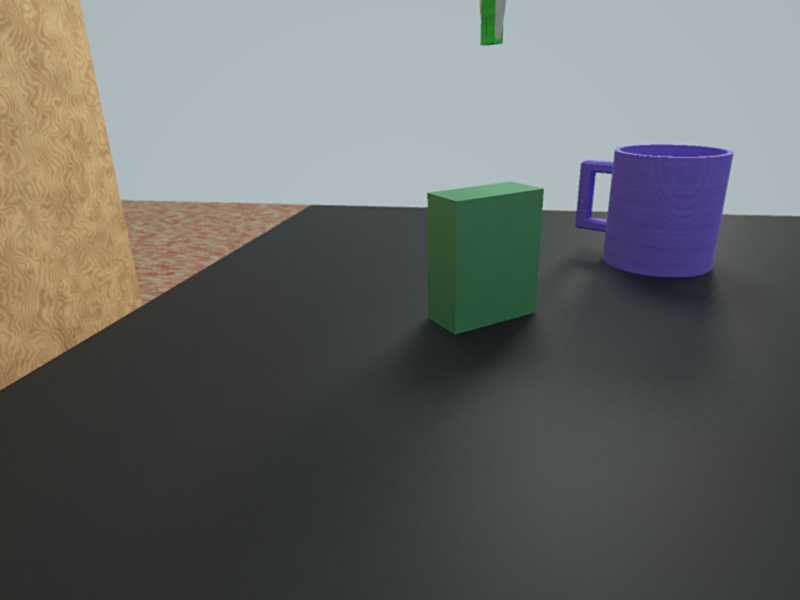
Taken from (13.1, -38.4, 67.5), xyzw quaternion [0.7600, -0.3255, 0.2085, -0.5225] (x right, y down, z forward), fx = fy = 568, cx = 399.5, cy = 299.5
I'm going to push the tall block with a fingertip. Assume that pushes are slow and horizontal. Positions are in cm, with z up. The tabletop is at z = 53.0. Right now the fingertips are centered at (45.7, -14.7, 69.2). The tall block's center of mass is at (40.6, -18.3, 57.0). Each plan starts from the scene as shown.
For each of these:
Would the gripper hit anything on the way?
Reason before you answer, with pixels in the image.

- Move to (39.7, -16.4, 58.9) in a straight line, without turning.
Path of the gripper's tip: (491, 44) to (452, 224)
Height above the table: 16.2 cm to 5.9 cm
After 9.7 cm, a finger hits the tall block at (470, 188).
Answer: Yes.

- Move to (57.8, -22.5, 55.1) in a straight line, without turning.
Path of the gripper's tip: (491, 44) to (659, 239)
Height above the table: 16.2 cm to 2.1 cm
After 15.1 cm, a finger hits the mug at (623, 194).
Answer: Yes.

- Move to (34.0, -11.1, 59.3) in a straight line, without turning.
Path of the gripper's tip: (491, 44) to (324, 220)
Height above the table: 16.2 cm to 6.3 cm
Nothing is in the way.
Answer: No.

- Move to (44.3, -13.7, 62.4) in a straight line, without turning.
Path of the gripper's tip: (491, 44) to (463, 154)
Height above the table: 16.2 cm to 9.4 cm
Nothing is in the way.
Answer: No.

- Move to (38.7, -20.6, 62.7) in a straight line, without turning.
Path of the gripper's tip: (491, 44) to (499, 168)
Height above the table: 16.2 cm to 9.7 cm
Nothing is in the way.
Answer: No.
